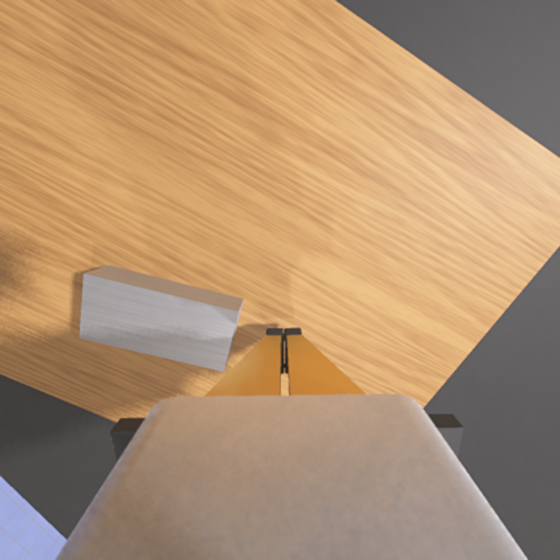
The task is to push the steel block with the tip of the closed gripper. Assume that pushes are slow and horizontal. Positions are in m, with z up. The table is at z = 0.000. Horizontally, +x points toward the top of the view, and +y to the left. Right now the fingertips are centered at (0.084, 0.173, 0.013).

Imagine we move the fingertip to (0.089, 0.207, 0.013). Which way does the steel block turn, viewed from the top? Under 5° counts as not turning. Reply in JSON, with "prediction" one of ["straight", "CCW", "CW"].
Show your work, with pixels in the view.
The push goes from (283, 334) to (224, 326).
In the view, it goes mostly left.
The center of mass is at (165, 317).
The push's line passes through the center of mass.
Pushing left, through the center of mass, slides it with almost no turn.
Answer: {"prediction": "straight"}
